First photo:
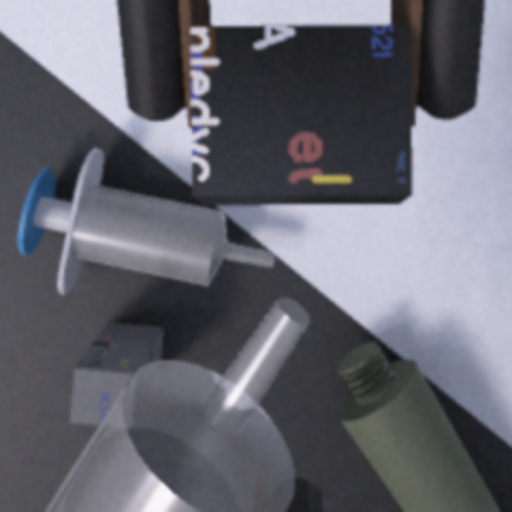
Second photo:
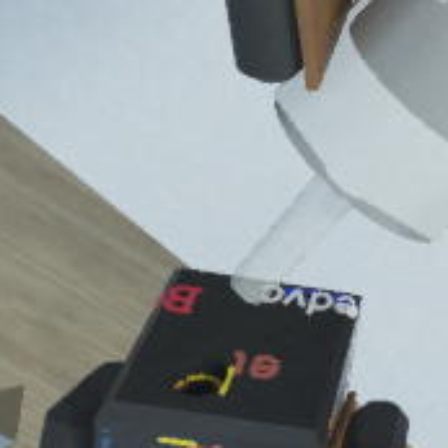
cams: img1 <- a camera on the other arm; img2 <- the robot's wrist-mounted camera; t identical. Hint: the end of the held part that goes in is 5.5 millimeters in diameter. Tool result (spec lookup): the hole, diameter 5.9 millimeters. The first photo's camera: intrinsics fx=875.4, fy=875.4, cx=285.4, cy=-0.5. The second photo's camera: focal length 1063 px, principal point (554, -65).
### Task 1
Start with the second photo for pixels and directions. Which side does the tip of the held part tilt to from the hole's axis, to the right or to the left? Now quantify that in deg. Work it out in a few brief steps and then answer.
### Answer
Tip at (246, 288)
30 mm back along its center line: (430, 85)
If it were straight, that would be at (271, 40)
The difference has a component of 165.7 px to the right
At about 9.95 px/mm, that's 165.7 / 9.95 = 16.7 mm
Its rear end leans asin(16.7 / 30) = 34° that way, so its tip points to the left
Final answer: 34 degrees left
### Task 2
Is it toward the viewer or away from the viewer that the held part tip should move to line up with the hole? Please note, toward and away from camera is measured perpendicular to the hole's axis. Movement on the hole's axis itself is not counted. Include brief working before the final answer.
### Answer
The second photo: tip at (246, 288), hole at (200, 375)
The first photo: tip at (293, 310), hole at (328, 195)
Let g be the gap along the axis, d the offset away from the second photo's camera, and s the offset to the right in the second photo
s ≈ 4.0 mm
In the second photo it looks 8.6 mm out along the axis: 0.72 g + 0.69 d - 0.01 s = 8.6
In the first photo it looks 13.0 mm out along the axis: 0.98 g - 0.19 d - 0.04 s = 13.0
Solving: g = 13.2 mm, d = -1.2 mm
Final answer: Away
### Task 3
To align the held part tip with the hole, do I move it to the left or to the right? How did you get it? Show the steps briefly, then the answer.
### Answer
Tip at (246, 288), hole at (200, 375)
Gap along the axis ≈ 13.2 mm
Pushed straight in, it lands at (237, 383)
Its miss has a component of 37.7 px to the right
Scale that way ≈ 9.33 px/mm
Offset = 37.7 / 9.33 = 4.0 mm
Final answer: Left
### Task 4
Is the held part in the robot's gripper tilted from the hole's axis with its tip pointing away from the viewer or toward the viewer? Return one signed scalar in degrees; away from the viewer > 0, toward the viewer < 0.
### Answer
-4
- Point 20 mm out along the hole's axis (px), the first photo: (330, 369)
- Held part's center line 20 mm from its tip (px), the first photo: (207, 440)
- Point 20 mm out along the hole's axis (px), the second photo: (212, 227)
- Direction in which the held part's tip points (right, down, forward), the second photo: [-0.67, 0.74, 0.08]
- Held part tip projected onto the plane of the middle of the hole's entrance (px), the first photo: (292, 196)
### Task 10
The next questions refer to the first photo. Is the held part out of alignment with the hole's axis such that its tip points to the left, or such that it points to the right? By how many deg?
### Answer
32 degrees right
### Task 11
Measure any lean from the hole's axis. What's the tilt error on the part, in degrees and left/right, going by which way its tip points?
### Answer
32° right
